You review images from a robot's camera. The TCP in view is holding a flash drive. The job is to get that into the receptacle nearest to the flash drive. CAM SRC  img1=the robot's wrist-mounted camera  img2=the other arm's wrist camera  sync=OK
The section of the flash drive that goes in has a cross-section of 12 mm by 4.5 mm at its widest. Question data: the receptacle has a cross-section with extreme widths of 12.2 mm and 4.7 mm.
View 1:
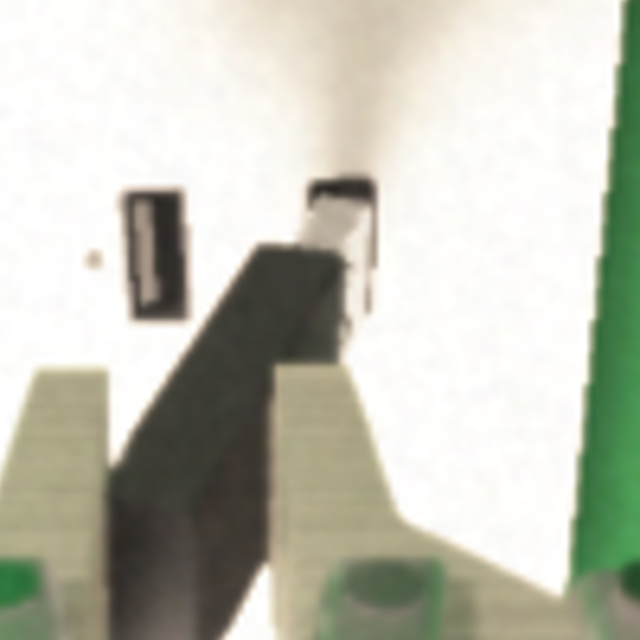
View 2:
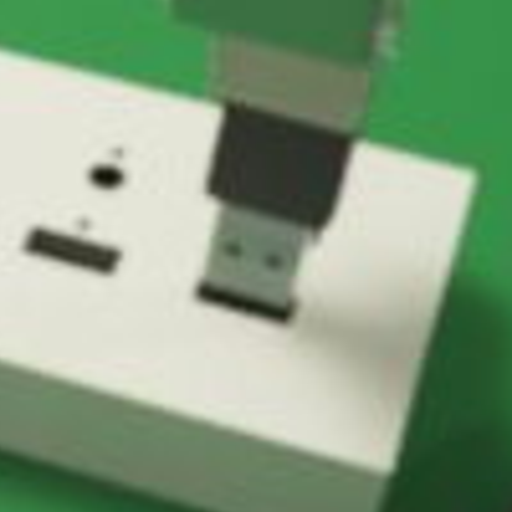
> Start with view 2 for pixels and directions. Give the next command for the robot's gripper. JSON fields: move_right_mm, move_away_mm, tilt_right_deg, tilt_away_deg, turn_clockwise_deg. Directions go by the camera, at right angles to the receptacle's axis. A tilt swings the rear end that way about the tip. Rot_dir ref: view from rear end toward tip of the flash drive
{"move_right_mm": 0.0, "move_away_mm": 0.0, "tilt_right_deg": -3, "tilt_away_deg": -20, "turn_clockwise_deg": -2}
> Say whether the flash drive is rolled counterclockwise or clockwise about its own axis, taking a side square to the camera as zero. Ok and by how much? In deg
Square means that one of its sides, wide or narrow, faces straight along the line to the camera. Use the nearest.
Clockwise, 7 degrees
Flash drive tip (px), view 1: [341, 263]
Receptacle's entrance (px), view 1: [340, 250]
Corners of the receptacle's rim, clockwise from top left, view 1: [311, 185], [369, 183], [367, 312], [312, 314]
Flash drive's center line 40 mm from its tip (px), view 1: [174, 546]
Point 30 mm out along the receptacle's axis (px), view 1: [366, 459]
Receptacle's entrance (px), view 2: [244, 298]
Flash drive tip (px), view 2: [247, 287]
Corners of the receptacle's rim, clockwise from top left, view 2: [204, 274], [294, 299], [285, 324], [194, 298]
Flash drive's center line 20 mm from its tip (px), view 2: [283, 148]
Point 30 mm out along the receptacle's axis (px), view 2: [278, 128]
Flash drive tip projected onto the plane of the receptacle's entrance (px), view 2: [244, 298]
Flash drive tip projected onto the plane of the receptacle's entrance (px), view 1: [340, 250]
